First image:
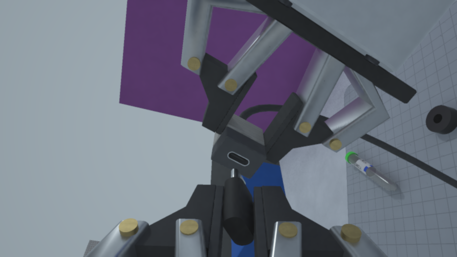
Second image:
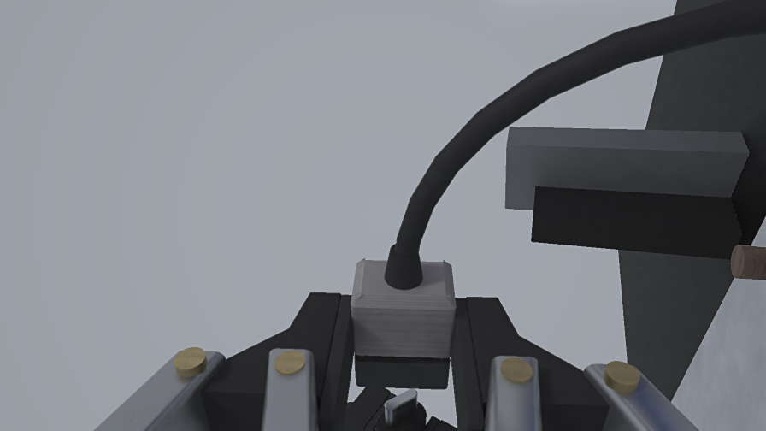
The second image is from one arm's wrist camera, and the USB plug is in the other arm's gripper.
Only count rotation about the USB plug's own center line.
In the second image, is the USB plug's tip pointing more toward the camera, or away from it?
toward

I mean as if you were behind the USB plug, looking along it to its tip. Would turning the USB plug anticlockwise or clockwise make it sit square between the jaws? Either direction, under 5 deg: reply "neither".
clockwise

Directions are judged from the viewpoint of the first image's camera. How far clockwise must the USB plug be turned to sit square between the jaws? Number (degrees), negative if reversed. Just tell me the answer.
26

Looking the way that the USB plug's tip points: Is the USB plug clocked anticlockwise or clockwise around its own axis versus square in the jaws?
anticlockwise
